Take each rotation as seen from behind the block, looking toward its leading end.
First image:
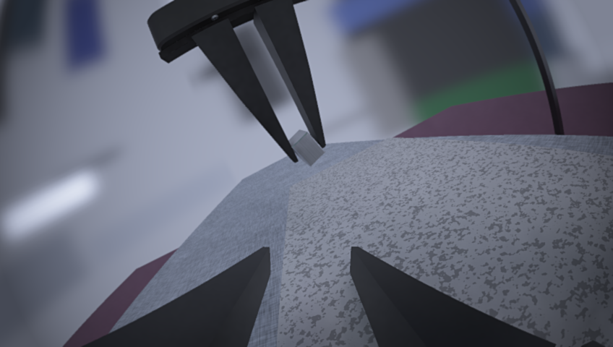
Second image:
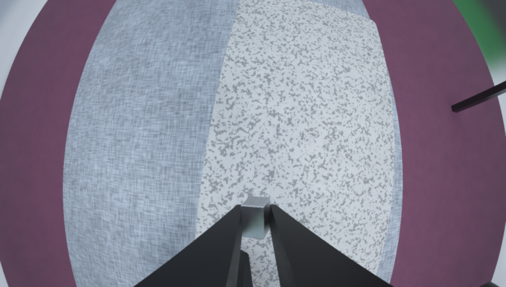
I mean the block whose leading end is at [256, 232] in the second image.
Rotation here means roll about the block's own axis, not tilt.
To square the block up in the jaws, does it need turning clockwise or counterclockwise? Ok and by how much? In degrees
counterclockwise, 17°
